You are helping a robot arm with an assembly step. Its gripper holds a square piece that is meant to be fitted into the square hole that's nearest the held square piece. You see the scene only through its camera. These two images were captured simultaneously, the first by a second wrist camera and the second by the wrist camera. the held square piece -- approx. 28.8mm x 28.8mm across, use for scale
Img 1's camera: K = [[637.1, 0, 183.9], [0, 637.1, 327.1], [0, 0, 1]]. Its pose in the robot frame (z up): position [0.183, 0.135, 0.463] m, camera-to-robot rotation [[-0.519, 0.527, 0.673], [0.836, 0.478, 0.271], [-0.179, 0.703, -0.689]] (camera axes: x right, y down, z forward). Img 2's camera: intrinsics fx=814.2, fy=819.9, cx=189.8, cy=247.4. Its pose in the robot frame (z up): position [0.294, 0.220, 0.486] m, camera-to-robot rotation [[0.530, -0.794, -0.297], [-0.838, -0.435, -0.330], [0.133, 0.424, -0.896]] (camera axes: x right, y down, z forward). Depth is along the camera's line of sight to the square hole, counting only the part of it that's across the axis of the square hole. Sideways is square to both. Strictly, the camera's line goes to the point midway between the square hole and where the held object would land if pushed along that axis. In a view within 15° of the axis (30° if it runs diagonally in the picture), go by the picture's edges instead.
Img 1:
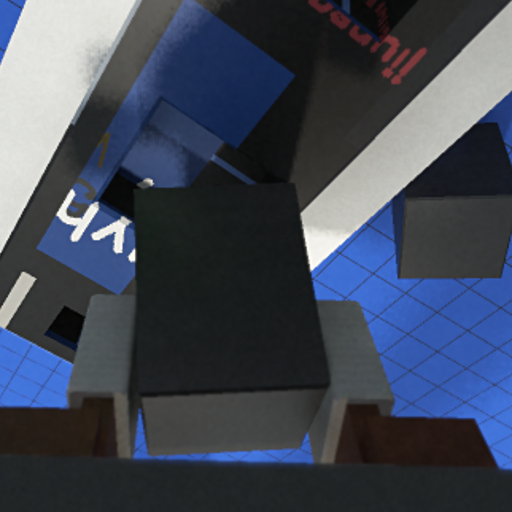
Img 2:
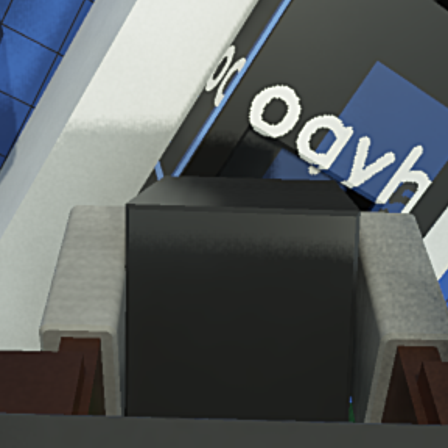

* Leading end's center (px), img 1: (211, 233)
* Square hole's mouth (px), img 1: (185, 194)
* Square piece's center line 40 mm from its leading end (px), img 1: (228, 423)
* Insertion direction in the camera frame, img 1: [0.18, -0.70, 0.69]
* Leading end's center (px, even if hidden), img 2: (246, 261)
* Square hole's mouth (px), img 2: (272, 233)
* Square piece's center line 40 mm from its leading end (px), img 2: (237, 322)
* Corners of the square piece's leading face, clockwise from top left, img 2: (168, 178), (330, 183), (322, 342), (166, 334)
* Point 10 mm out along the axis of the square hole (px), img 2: (284, 256)
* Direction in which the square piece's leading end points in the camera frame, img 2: [0.09, -0.17, 0.98]
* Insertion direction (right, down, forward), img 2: [-0.13, -0.42, 0.90]
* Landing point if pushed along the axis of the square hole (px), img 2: (234, 233)
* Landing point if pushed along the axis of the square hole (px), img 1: (219, 199)
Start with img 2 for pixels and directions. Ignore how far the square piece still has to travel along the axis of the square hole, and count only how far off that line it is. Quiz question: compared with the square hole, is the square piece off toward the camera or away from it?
Toward it
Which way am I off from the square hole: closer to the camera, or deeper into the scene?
Closer to the camera.
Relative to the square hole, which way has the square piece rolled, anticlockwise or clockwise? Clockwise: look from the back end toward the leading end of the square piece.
Anticlockwise
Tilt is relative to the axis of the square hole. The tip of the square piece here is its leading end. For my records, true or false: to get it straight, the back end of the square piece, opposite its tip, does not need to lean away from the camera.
False
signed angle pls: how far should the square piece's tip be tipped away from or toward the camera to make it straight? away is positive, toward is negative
-19°
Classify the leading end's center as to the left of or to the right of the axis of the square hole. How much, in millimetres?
Left, 6.3 mm
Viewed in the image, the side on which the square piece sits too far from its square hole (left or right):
Left
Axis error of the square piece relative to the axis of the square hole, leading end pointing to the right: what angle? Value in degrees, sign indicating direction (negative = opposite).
+5
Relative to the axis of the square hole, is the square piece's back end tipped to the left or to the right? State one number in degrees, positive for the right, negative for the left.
-5
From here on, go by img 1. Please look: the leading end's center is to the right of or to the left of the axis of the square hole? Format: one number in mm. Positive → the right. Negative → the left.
+7.2
